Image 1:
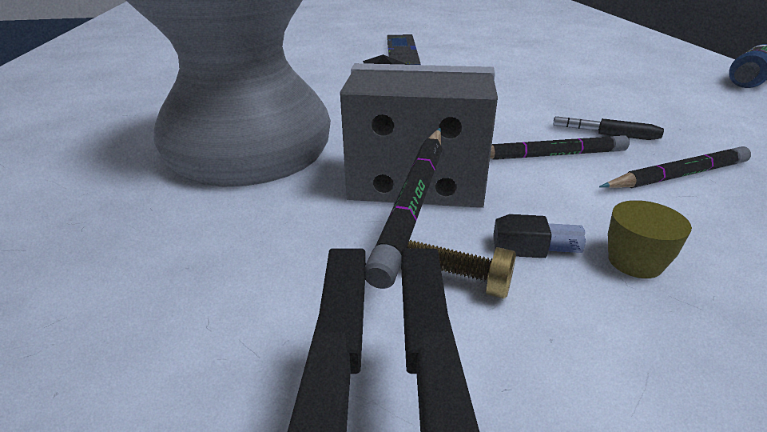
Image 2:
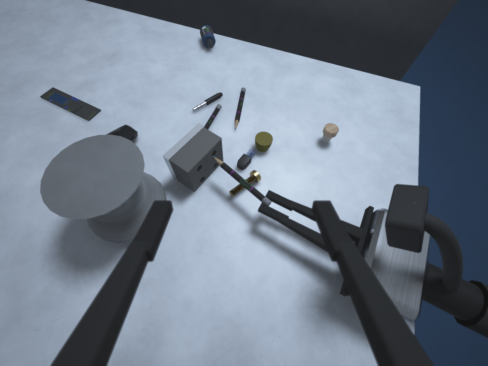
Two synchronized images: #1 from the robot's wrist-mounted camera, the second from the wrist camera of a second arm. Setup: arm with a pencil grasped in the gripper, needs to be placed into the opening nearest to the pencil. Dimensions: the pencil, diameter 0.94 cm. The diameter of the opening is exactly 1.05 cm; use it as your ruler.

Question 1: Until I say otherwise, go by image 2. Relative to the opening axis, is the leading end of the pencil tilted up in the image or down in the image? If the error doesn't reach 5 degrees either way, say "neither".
Up
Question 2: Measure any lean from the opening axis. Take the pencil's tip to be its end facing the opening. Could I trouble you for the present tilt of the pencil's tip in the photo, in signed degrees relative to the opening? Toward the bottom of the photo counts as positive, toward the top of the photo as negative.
-7°
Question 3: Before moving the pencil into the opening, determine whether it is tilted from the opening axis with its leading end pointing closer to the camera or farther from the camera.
Farther
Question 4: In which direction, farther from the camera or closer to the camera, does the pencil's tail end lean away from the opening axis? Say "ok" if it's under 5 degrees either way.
ok
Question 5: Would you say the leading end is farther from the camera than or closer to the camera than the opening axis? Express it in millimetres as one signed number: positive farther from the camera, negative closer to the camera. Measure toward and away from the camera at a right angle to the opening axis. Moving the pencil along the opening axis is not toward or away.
-2.3
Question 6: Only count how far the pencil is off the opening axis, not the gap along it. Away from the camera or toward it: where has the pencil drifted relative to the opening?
Toward it
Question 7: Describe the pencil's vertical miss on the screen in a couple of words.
Too far down
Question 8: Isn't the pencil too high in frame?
No
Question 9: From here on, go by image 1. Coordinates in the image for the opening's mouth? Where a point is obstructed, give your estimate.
(450,128)
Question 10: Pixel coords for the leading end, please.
(439,128)
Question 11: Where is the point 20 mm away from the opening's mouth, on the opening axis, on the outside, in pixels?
(449,146)
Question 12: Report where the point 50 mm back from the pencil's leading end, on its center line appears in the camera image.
(417,181)
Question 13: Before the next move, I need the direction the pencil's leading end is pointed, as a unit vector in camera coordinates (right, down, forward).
[0.26, -0.54, 0.80]
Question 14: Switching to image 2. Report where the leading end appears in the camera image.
(212,156)
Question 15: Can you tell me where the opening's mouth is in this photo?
(214,153)
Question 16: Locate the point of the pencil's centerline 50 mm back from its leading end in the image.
(237,177)
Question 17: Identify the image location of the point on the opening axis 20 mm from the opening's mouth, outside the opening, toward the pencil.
(225,160)
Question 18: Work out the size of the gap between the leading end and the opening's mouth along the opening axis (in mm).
1.3 mm
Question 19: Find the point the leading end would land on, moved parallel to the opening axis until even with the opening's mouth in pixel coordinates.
(211,155)
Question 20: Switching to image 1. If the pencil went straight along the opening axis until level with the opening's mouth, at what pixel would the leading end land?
(439,127)
